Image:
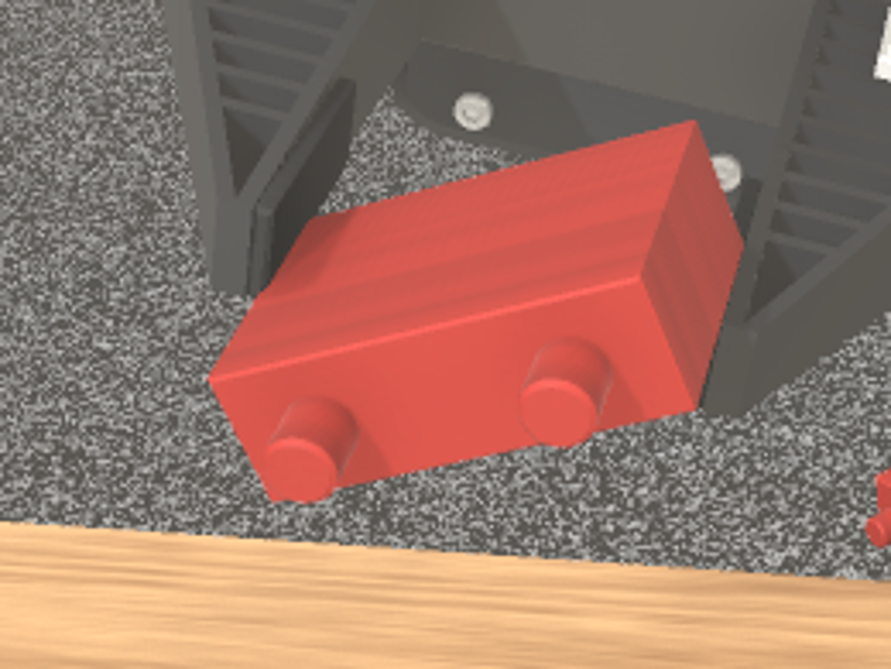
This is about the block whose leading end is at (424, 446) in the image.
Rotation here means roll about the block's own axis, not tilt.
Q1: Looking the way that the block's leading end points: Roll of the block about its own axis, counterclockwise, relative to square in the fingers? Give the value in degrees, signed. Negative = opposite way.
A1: -30
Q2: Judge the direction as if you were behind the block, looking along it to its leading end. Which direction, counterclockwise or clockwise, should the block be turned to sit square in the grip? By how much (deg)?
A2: 30° counterclockwise
